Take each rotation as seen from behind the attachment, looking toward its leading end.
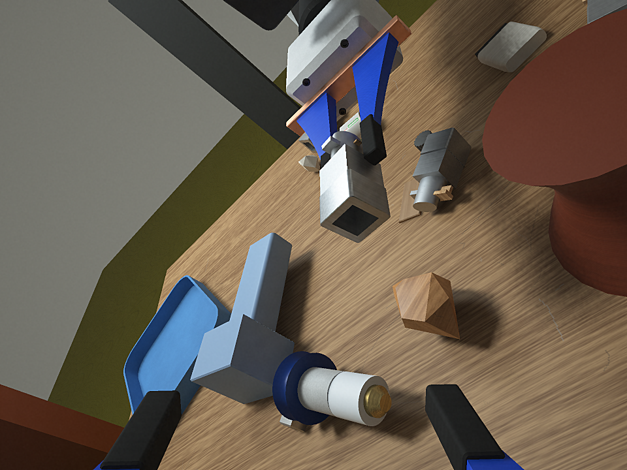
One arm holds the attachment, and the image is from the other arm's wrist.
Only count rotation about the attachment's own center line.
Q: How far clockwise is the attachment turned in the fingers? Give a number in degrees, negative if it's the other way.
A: 7
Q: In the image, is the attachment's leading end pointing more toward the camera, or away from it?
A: toward
